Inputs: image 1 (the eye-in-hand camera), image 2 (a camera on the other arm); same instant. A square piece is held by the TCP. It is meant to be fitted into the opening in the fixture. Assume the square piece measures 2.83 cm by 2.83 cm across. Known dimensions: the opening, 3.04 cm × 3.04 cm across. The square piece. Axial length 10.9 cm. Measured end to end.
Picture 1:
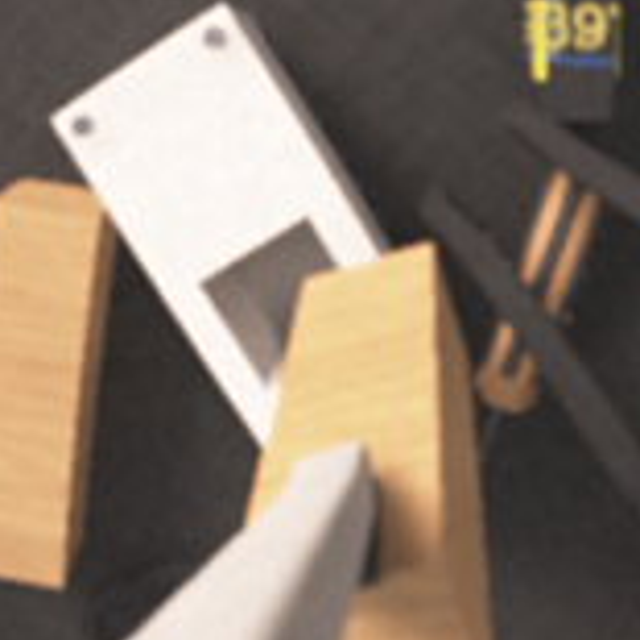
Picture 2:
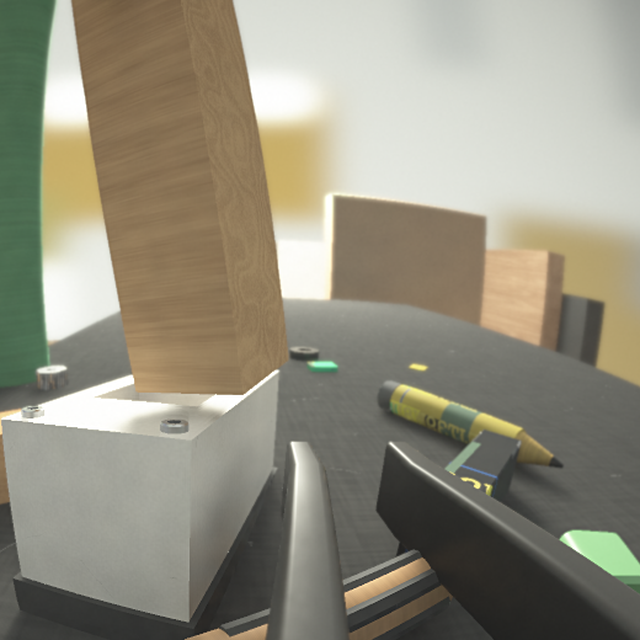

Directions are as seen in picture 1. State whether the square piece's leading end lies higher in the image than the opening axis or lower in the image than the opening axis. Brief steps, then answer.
Leading end at [388, 318], opening at [286, 304]
Gap along the axis ≈ 8.0 mm
Pushed straight in, it lands at [388, 311]
Its miss has a component of 7.1 px toward the bottom of the picture
Scale that way ≈ 4.28 px/mm
Offset = 7.1 / 4.28 = 1.7 mm
So: lower
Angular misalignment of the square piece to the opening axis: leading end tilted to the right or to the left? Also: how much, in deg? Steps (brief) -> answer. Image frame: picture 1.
Leading end at [388, 318]
50 mm back along its center line: [381, 436]
If it were straight, that would be at [388, 383]
The difference has a component of 6.8 px to the left
At about 5.66 px/mm, that's 6.8 / 5.66 = 1.2 mm
Its rear end leans asin(1.2 / 50) = 1° that way, so its leading end points to the right
So: 1 deg right
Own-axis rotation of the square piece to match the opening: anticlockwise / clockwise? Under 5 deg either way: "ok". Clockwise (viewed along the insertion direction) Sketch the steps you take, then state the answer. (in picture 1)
Across its leading end, its midline runs from [327, 336] to [449, 301]
Matched to the opening, that would run from [333, 347] to [444, 289]
So it's rolled about 13° clockwise
So: anticlockwise
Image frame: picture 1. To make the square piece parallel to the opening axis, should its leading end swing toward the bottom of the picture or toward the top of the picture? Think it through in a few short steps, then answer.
Leading end at [388, 318]
50 mm back along its center line: [381, 436]
If it were straight, that would be at [388, 383]
The difference has a component of 54.4 px toward the bottom of the picture
At about 5.41 px/mm, that's 54.4 / 5.41 = 10.1 mm
Its rear end leans asin(10.1 / 50) = 12° that way, so its leading end points toward the top of the picture
So: down
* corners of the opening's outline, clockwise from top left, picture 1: [195, 282], [308, 213], [377, 327], [265, 391]
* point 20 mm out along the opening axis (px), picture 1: [277, 324]
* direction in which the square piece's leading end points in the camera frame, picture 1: [0.03, -0.56, 0.83]
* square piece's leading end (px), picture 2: [215, 374]
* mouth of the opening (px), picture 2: [163, 391]
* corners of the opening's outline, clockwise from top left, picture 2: [91, 397], [139, 381], [227, 387], [196, 406]
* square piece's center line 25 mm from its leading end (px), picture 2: [200, 274]
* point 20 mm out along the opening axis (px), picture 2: [164, 322]
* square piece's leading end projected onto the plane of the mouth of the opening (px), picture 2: [214, 406]
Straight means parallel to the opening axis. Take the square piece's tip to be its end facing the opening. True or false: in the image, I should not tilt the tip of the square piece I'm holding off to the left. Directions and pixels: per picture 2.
False
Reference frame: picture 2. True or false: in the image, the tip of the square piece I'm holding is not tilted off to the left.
True
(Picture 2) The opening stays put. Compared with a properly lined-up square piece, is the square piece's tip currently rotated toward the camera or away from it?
The tip is rotated 6° away from the camera.
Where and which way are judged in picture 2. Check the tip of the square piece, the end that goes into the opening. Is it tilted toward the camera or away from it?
Away from it
